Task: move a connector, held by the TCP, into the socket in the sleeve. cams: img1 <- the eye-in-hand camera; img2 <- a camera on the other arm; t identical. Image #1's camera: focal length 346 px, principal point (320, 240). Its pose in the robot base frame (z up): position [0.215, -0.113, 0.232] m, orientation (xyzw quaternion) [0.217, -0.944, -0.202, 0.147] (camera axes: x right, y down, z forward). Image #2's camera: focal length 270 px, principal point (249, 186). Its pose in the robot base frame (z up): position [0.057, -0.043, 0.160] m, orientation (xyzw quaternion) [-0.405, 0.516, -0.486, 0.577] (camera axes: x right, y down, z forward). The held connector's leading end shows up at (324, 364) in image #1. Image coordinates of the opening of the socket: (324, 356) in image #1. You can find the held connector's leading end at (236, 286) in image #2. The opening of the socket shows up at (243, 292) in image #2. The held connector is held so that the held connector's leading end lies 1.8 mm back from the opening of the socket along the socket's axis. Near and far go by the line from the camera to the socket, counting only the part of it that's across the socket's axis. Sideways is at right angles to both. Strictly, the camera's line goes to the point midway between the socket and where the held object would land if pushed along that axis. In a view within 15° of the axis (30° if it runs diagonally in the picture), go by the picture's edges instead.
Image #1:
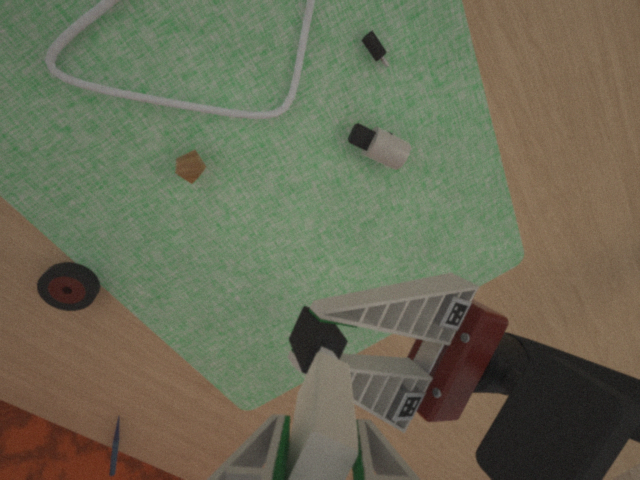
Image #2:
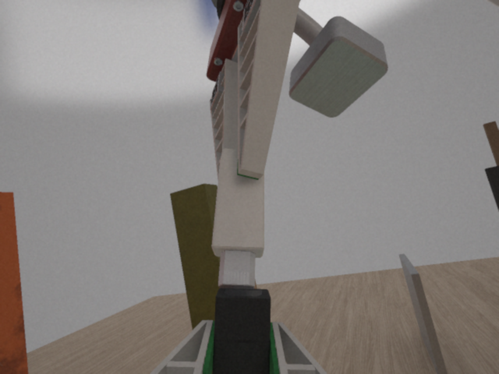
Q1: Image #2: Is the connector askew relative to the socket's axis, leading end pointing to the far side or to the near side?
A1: near side
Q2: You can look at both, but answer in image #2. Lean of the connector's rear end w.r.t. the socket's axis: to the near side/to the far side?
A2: far side
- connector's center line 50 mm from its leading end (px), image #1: (320, 465)
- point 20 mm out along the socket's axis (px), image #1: (344, 390)
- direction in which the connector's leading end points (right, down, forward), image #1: [0.03, -0.10, 0.99]
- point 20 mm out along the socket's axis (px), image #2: (245, 231)
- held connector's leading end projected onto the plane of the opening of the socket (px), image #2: (236, 292)
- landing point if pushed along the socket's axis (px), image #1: (322, 361)
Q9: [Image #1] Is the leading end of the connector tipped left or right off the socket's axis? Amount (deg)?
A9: right, 13°
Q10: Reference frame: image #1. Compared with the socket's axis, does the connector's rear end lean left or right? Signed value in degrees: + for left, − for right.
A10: 13
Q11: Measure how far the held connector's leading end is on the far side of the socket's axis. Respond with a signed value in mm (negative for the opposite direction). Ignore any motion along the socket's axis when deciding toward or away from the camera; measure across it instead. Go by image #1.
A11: 2
